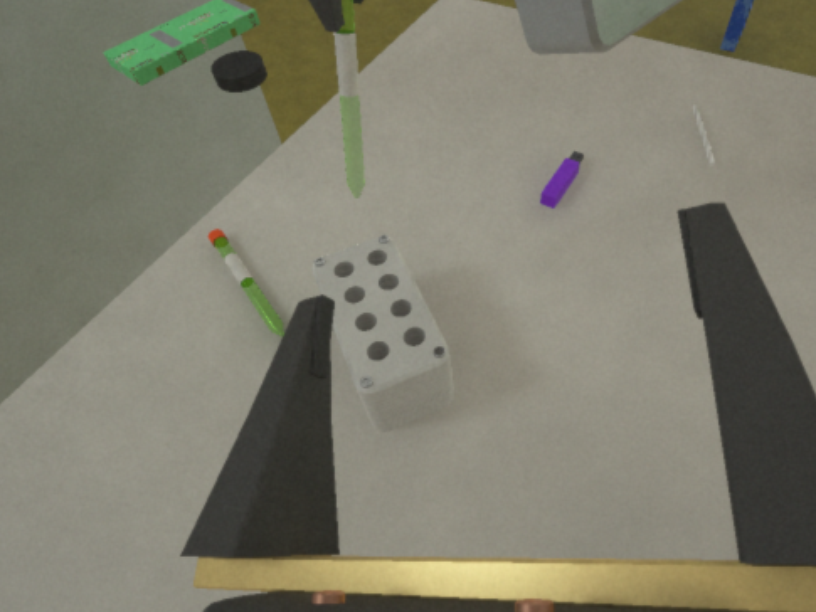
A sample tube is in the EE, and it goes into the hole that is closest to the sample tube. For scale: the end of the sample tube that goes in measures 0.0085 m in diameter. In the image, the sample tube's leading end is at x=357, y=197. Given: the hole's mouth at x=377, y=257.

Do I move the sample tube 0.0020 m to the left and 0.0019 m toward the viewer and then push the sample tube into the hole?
Not yet. That move goes the wrong way. Tilt the sample tube's top 10° to the left and 15° toward the viewer, pivoting on its bottom. Move the sample tube 0.0020 m to the right and 0.0019 m toward the viewer. Then push it straight in.
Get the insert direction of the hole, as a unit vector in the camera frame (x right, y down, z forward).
[0.02, 0.60, 0.80]
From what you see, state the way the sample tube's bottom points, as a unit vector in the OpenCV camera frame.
[-0.06, 0.81, 0.58]
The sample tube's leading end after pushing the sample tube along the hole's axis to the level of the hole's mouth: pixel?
x=372, y=255
